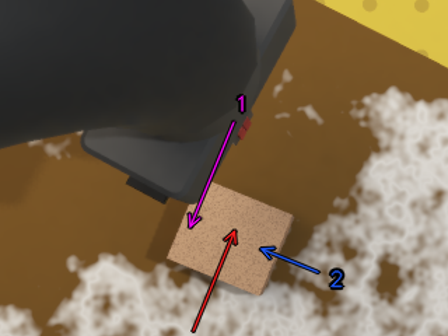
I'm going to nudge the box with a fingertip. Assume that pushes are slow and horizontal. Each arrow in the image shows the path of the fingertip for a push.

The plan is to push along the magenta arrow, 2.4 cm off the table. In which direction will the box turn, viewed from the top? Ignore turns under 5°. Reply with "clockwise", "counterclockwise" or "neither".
counterclockwise
